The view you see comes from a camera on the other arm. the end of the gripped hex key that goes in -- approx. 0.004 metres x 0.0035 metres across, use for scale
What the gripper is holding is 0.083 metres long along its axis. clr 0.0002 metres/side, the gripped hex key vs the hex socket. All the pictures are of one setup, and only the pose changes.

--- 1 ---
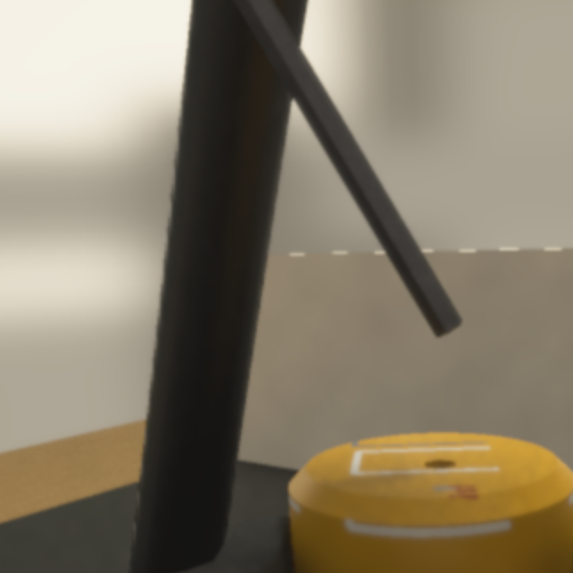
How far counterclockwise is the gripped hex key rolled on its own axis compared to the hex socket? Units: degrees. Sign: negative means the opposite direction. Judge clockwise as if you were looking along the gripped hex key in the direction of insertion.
-13

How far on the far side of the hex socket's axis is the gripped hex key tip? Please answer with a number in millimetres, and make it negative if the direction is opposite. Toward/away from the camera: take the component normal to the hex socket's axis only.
2.3

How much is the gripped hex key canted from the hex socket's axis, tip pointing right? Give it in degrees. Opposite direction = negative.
29

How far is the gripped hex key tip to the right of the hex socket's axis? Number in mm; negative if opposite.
1.7

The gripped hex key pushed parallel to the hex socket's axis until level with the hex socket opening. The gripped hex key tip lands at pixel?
[453, 459]

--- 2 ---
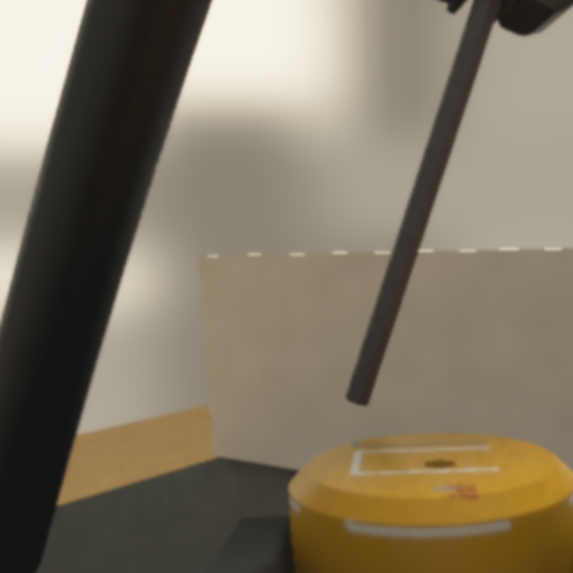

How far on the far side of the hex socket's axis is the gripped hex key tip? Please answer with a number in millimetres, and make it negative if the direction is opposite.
28.8

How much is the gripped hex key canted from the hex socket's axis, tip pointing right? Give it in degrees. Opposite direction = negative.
-20

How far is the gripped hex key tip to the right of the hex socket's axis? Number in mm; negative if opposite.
-11.3

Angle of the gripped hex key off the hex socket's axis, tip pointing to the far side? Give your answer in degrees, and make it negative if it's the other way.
1

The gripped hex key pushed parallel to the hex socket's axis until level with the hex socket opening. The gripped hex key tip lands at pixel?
[356, 420]

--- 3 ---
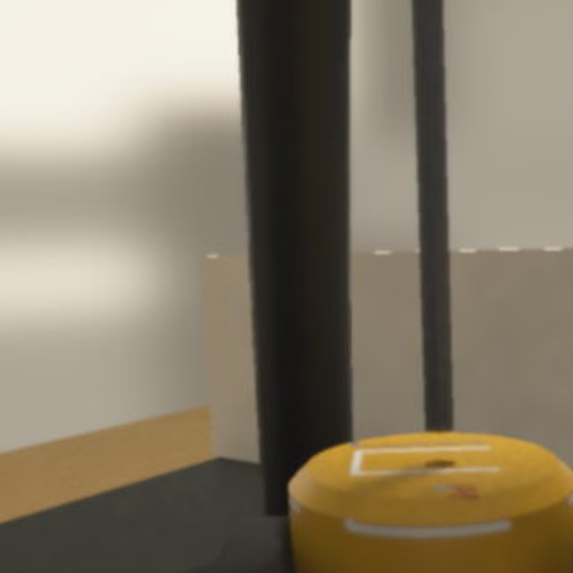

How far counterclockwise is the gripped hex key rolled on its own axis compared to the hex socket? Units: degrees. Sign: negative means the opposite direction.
0

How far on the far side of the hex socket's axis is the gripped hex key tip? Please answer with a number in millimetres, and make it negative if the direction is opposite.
0.0

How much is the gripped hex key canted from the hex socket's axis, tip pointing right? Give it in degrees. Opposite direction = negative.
0

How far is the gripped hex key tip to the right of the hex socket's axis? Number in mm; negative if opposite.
0.0

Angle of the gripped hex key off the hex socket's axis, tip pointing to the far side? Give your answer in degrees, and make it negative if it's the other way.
0

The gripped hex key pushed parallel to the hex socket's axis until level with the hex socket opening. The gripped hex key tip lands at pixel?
[440, 464]

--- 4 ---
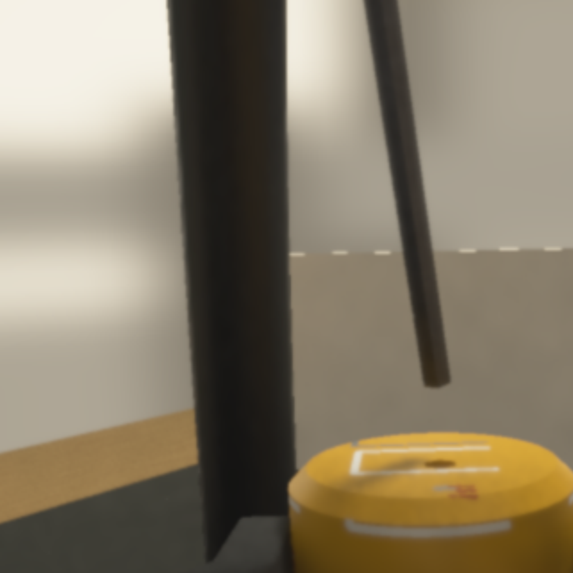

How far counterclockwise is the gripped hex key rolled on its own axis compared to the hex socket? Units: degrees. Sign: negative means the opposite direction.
3

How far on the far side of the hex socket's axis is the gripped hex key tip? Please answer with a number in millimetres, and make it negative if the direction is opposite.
4.8

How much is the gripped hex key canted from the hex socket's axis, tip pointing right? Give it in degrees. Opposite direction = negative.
6

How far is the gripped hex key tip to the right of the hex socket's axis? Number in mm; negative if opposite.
-0.1

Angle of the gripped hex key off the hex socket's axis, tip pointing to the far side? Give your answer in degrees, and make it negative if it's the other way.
15

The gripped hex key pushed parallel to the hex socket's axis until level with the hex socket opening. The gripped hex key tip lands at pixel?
[439, 454]
